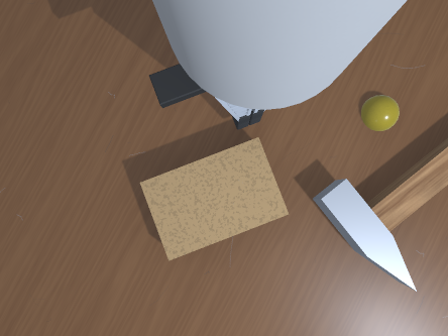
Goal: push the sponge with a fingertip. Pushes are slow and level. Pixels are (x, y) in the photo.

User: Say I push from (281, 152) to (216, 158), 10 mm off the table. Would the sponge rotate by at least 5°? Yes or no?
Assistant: Yes
